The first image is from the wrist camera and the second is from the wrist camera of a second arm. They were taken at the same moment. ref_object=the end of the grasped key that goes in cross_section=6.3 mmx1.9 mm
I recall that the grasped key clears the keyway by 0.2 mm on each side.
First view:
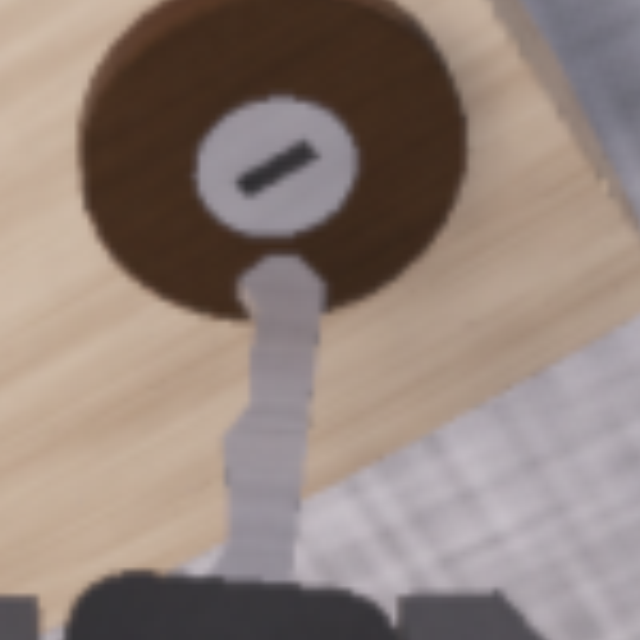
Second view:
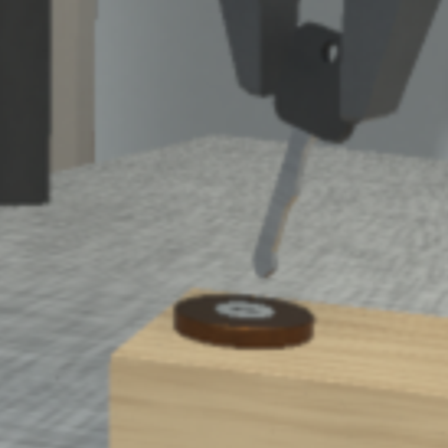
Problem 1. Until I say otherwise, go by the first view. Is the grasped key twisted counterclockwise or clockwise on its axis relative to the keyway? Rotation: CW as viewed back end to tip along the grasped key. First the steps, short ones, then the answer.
Across its tip, its midline runs from [272, 263] to [297, 265]
Matched to the keyway, that would run from [273, 268] to [295, 260]
So it's rolled about 32° clockwise
Answer: Clockwise
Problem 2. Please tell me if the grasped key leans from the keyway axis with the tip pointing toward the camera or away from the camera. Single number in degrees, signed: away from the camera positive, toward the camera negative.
-5
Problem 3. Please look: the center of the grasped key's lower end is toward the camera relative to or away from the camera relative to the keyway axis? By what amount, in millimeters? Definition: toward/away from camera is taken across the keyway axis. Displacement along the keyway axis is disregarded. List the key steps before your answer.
The first view: tip at [284, 264], keyway at [276, 168]
The second view: tip at [261, 276], keyway at [244, 310]
Let g be the gap along the axis, d the offset away from the first view's camera, and s the offset to the right in the first view
s ≈ -1.0 mm
In the first view it looks 7.2 mm out along the axis: 0.54 g + 0.84 d = 7.2
In the second view it looks 7.3 mm out along the axis: 0.97 g + 0.2 d + 0.13 s = 7.3
Solving: g = 6.8 mm, d = 4.2 mm
Answer: 4.2 mm away
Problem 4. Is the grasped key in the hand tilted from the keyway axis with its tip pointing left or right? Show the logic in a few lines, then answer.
Tip at [284, 264]
30 mm back along its center line: [241, 571]
If it were straight, that would be at [342, 531]
The difference has a component of 108.7 px left
At about 15.91 px/mm, that's 108.7 / 15.91 = 6.8 mm
Its back end leans asin(6.8 / 30) = 13° that way, so its tip points right
Answer: Right
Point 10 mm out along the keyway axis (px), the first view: [292, 240]
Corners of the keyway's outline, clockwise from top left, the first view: [232, 179], [305, 137], [320, 157], [247, 199]
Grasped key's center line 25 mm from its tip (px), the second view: [297, 164]
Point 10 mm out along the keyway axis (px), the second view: [247, 263]
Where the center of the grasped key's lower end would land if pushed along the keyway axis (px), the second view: [259, 307]
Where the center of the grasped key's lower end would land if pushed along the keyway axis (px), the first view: [274, 215]
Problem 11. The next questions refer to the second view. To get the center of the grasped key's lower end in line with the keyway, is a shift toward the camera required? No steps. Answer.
Yes
